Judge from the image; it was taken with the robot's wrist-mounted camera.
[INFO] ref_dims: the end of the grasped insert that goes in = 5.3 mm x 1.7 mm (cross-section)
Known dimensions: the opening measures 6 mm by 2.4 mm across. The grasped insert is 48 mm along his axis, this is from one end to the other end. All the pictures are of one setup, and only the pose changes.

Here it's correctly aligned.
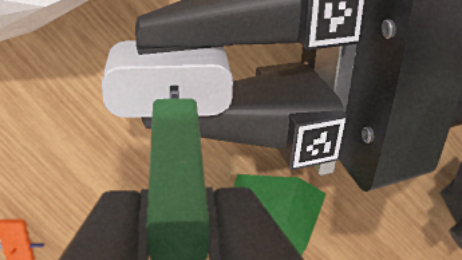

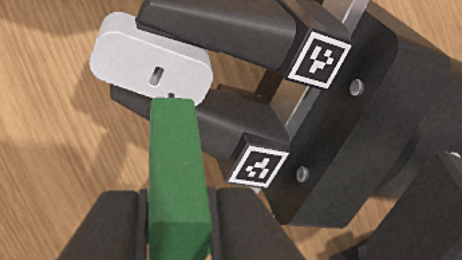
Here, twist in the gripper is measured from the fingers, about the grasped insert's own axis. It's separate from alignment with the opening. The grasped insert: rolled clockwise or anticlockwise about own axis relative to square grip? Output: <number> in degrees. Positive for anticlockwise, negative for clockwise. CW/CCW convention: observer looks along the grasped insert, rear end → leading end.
-5
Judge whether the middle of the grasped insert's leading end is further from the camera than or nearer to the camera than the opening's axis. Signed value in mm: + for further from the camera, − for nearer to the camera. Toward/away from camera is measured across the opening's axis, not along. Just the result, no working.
1
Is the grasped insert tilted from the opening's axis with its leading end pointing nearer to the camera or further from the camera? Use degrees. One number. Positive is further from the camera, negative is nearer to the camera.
-2
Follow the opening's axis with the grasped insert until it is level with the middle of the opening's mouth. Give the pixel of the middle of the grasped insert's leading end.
(169, 80)
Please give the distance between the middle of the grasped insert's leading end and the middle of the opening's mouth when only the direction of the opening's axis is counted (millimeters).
11

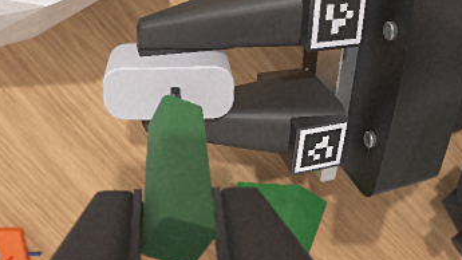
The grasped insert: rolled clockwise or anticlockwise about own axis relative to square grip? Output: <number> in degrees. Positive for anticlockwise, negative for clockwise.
-25
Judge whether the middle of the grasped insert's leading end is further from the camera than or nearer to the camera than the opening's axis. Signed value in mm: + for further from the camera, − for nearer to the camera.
0
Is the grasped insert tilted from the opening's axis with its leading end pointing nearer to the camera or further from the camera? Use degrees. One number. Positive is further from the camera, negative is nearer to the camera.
-2
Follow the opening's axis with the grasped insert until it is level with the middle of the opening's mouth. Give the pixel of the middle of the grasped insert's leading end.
(174, 97)
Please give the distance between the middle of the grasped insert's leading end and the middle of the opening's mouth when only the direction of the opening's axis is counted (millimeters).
1

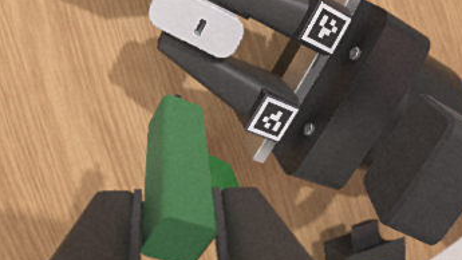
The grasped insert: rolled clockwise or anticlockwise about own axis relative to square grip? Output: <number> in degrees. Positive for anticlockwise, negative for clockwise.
-25
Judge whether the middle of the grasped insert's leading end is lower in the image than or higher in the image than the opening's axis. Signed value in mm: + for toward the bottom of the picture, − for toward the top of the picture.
8
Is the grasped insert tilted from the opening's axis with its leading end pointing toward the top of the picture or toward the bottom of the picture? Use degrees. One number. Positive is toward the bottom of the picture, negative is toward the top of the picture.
-10
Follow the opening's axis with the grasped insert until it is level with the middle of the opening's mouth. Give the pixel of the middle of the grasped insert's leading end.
(173, 49)
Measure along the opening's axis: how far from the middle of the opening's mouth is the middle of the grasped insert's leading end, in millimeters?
Unclear when looking along the axis: about 44 to 61 mm. A look from the side would settle it.

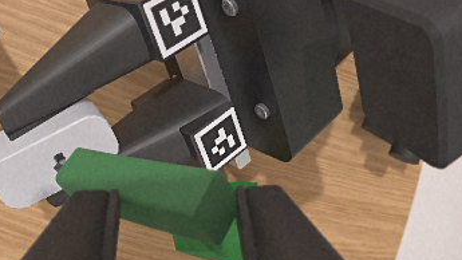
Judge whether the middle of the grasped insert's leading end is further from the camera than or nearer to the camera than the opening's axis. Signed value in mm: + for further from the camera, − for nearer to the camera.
0
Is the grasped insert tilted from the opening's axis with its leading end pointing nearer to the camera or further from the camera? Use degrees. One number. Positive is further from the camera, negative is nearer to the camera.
5
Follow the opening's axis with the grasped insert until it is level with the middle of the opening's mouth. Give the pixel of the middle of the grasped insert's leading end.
(57, 166)
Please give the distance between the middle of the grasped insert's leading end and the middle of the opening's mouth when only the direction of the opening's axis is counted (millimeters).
3

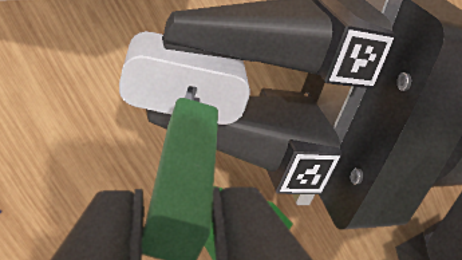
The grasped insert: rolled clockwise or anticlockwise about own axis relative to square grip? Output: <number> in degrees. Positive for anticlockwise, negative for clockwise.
-16
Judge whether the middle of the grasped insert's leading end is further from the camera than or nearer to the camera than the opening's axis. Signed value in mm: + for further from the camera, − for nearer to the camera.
0
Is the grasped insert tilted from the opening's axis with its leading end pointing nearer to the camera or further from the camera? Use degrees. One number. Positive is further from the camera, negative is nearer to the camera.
1
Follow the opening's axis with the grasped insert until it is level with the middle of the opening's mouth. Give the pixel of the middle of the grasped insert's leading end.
(194, 97)
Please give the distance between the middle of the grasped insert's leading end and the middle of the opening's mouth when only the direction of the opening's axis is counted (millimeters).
3

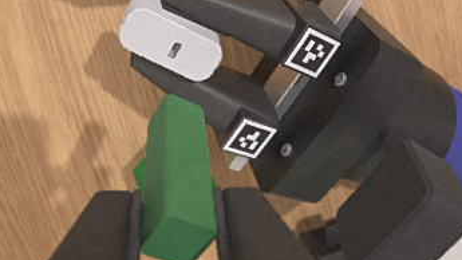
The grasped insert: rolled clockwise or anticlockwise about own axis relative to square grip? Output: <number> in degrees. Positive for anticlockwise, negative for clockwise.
-29
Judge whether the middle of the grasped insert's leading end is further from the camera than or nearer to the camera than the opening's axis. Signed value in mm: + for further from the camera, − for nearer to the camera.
-3
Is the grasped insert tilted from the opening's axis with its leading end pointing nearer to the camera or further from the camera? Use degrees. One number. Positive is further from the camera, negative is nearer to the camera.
0
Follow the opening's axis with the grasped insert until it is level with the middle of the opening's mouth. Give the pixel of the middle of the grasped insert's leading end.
(173, 43)
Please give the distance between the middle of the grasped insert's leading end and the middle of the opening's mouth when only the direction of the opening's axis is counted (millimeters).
34

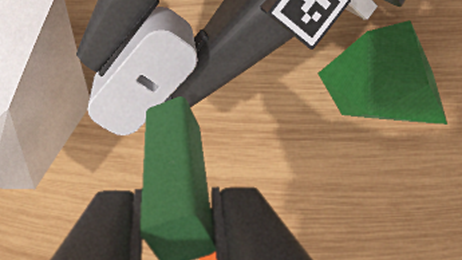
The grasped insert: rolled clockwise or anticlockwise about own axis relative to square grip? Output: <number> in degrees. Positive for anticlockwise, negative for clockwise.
22
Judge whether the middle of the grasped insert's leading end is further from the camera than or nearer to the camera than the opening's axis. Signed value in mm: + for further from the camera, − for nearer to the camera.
4
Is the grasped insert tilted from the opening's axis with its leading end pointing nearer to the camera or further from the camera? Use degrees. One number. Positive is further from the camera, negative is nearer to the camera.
2
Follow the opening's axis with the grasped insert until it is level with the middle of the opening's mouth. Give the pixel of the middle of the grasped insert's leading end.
(172, 97)
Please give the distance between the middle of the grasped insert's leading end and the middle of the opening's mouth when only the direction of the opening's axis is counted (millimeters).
3
